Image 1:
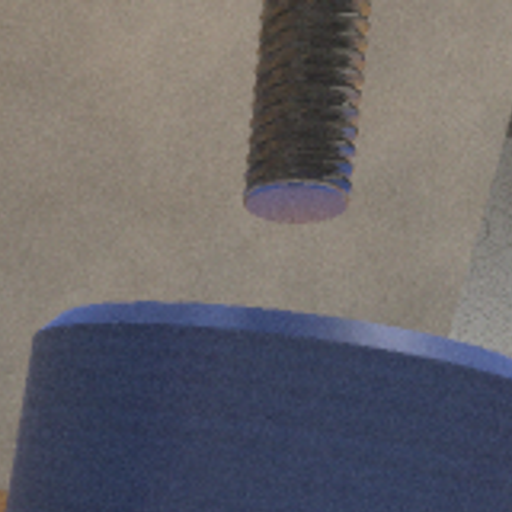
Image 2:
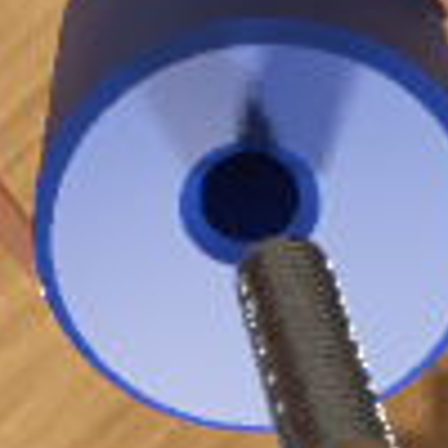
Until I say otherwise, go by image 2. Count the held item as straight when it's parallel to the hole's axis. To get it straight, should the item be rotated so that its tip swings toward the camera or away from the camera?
Away from the camera

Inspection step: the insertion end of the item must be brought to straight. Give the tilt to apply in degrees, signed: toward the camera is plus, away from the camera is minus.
-4.9°

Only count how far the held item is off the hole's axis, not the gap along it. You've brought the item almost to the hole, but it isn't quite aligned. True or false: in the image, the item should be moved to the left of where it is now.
True

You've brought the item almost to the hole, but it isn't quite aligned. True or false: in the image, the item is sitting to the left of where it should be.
False

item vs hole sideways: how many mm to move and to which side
2.7 mm, left

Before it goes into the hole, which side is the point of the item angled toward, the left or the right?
It's angled toward the left.

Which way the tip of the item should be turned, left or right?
It should be turned to the right.

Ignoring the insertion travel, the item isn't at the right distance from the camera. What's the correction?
Bring it closer to the camera.

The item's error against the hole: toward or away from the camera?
Away

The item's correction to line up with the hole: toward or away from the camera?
Toward
